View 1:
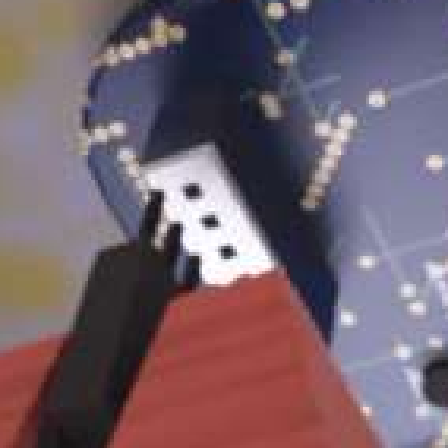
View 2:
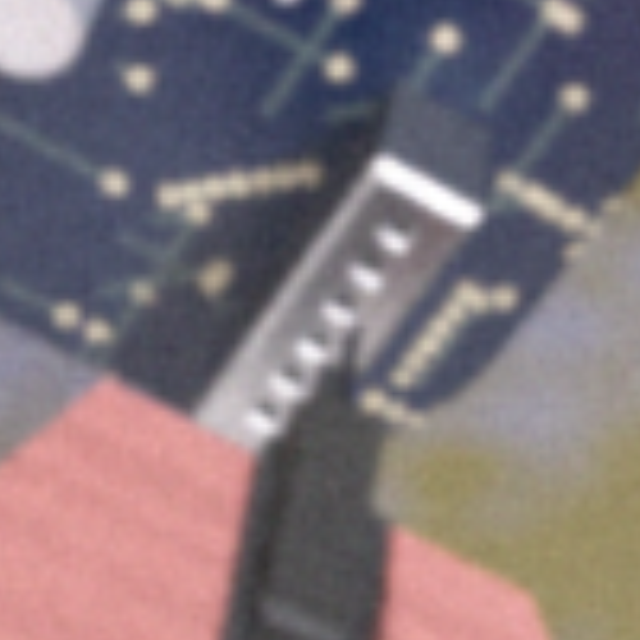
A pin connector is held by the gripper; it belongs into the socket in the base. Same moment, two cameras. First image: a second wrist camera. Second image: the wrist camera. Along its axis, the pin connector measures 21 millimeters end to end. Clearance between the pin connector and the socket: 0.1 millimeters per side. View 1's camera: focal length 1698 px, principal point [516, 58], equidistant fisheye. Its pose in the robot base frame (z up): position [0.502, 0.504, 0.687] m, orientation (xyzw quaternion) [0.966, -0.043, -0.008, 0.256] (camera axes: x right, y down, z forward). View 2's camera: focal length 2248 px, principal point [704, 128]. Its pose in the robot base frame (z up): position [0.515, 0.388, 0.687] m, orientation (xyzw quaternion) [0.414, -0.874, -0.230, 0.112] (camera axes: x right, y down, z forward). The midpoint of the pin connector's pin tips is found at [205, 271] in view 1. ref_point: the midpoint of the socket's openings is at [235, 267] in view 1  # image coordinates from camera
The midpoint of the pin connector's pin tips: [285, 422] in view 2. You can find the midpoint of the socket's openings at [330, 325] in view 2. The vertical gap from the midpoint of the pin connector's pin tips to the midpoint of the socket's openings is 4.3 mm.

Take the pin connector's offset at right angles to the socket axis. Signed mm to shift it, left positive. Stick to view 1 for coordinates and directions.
-1.8 mm

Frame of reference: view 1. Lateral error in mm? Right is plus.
-1.8 mm

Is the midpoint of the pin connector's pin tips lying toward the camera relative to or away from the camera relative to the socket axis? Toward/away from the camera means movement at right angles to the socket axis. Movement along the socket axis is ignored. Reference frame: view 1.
Toward

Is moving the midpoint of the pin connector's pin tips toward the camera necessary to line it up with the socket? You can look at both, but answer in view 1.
No

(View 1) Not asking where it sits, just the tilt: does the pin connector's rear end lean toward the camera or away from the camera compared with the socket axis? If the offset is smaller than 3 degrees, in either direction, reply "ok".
ok

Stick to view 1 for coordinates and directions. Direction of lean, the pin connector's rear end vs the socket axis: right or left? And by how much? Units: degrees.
0.0 degrees
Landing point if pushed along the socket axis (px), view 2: [299, 368]
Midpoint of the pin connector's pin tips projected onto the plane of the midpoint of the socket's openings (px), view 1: [215, 232]

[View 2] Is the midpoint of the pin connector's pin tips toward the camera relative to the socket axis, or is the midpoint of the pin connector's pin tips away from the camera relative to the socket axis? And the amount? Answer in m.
Away, 0.0029 m
